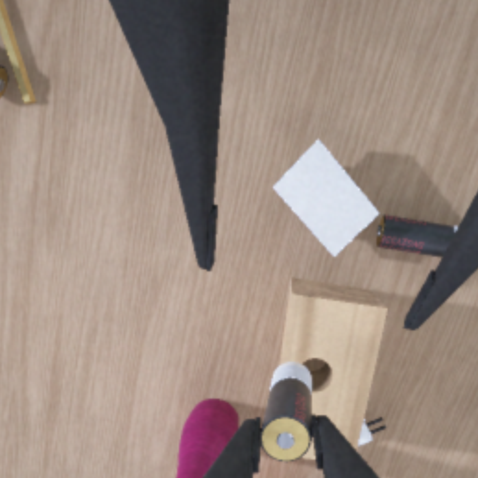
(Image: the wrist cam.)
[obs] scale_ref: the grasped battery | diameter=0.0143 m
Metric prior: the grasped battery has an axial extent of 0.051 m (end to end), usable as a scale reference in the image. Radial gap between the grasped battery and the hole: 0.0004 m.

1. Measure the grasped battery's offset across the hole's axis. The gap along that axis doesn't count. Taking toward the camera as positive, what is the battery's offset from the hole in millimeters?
8 mm
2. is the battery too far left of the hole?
yes
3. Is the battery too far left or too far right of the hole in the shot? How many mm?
Left, 9 mm
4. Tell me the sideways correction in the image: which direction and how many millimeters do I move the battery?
Right, 9 mm
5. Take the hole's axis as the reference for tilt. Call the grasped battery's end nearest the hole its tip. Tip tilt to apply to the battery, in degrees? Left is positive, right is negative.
+3°
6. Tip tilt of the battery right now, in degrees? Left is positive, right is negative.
-3°
